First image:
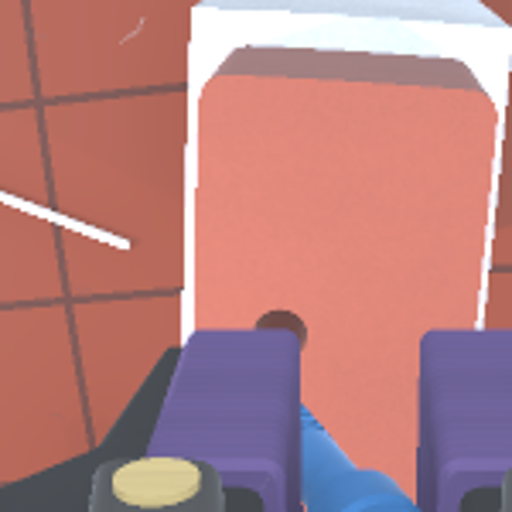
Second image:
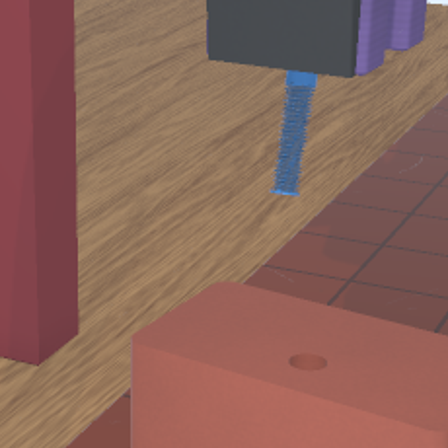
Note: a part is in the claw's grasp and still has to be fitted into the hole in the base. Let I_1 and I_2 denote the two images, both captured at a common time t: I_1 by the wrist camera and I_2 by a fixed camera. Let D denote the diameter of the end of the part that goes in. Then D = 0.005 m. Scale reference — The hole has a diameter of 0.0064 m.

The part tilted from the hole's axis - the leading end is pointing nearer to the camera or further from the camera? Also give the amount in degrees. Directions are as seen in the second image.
Nearer, 18 degrees
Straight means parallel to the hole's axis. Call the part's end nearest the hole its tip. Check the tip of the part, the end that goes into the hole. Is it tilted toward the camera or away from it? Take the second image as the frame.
Toward the camera
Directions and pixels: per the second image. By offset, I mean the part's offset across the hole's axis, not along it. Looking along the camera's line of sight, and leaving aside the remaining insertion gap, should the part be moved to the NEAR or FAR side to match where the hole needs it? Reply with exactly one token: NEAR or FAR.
NEAR
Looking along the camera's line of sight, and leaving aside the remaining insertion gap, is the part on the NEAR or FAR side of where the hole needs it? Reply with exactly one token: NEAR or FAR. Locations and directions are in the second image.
FAR
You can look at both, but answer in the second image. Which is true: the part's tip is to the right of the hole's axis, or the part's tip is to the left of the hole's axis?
Left
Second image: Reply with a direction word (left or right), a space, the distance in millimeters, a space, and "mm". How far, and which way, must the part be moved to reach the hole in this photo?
right 5.4 mm
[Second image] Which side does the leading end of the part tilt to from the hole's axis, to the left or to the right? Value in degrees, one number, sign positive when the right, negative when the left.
-5
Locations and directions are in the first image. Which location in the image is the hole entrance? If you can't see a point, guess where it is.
[280, 335]
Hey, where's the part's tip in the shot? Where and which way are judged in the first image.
[254, 387]
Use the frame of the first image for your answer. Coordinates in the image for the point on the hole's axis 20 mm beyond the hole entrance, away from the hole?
[269, 404]
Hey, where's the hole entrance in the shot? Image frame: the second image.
[308, 362]
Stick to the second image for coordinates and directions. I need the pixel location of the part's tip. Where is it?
[284, 194]
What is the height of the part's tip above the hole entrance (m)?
0.0287 m
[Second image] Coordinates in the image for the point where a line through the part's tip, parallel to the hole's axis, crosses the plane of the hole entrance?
[275, 355]
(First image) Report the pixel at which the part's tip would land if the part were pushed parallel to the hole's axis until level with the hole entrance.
[273, 289]
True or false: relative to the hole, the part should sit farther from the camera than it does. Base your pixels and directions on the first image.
True
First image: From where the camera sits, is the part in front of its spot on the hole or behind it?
in front
